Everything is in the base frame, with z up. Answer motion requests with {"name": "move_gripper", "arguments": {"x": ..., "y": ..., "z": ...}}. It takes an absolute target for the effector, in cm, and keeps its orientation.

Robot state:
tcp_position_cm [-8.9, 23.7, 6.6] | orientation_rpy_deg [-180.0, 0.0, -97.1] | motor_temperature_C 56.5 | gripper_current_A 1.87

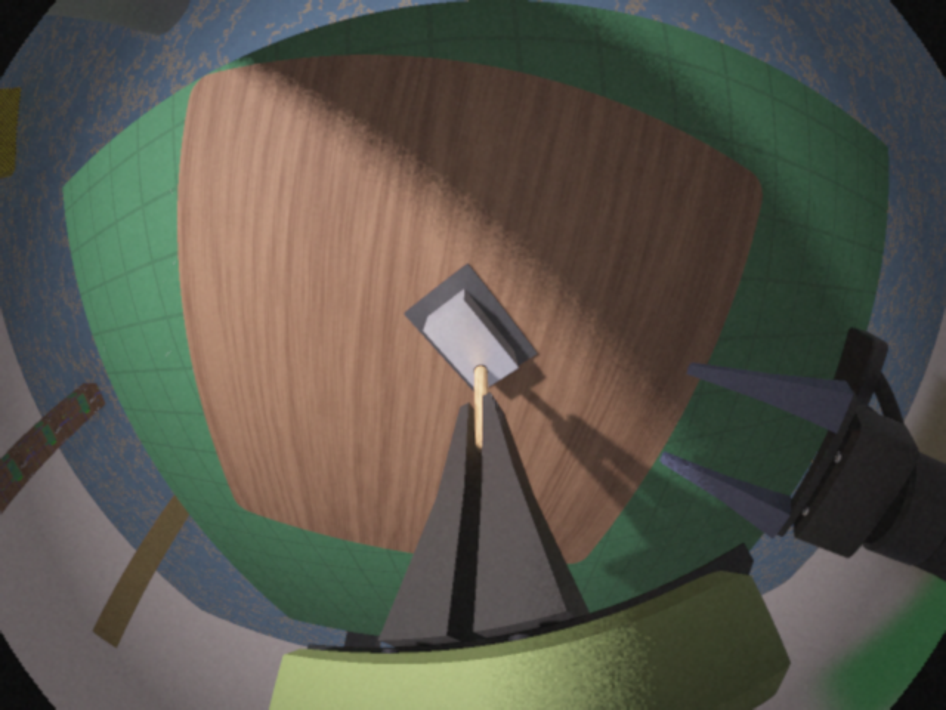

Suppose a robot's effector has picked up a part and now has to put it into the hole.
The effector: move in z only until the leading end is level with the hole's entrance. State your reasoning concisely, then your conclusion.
Now at [-8.9, 23.7, 6.6]
Move by [0.0, 0.0, -0.1]
x: -8.9 + 0.0 = -8.9
y: 23.7 + 0.0 = 23.7
z: 6.6 - 0.1 = 6.5
=> {"name": "move_gripper", "arguments": {"x": -8.9, "y": 23.7, "z": 6.5}}

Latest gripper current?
1.87 A
